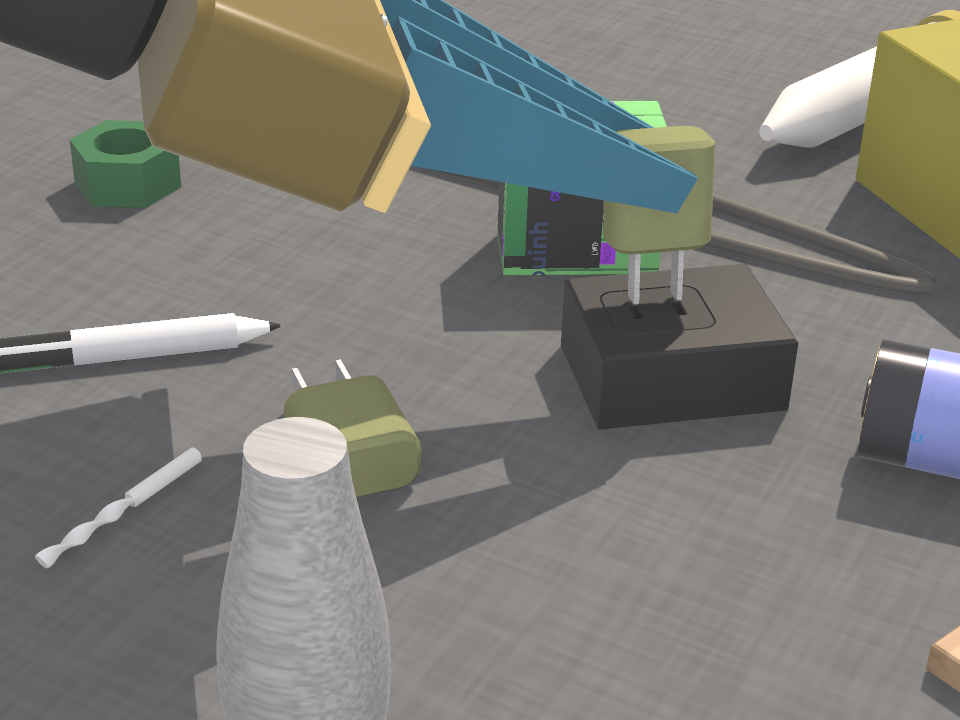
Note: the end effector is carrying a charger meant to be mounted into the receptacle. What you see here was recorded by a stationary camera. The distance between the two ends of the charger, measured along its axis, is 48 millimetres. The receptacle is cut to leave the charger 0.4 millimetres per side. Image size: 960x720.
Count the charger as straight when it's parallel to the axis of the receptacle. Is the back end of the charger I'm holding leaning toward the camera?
No.

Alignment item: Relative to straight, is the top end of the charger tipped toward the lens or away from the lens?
The top end is tipped 9° away from the lens.

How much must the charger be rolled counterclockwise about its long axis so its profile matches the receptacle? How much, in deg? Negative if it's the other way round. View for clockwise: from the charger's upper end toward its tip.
0

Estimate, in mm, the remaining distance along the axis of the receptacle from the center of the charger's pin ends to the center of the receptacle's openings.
1.5 mm

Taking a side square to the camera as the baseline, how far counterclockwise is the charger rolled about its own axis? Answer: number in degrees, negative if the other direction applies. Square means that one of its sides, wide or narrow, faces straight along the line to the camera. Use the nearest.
18

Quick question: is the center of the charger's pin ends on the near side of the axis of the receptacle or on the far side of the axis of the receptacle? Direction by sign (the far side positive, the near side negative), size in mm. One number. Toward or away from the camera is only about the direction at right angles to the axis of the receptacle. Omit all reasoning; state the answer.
3.2

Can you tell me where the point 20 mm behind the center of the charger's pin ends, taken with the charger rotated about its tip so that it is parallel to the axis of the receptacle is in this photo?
(660, 237)

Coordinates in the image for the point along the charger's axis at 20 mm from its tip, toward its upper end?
(656, 233)

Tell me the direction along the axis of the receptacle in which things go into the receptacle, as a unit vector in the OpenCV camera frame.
[-0.03, 0.84, 0.55]

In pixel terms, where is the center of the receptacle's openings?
(657, 309)

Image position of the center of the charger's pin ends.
(654, 298)

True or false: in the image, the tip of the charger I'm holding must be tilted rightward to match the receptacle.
False

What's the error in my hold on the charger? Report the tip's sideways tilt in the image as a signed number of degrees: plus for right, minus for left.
3°
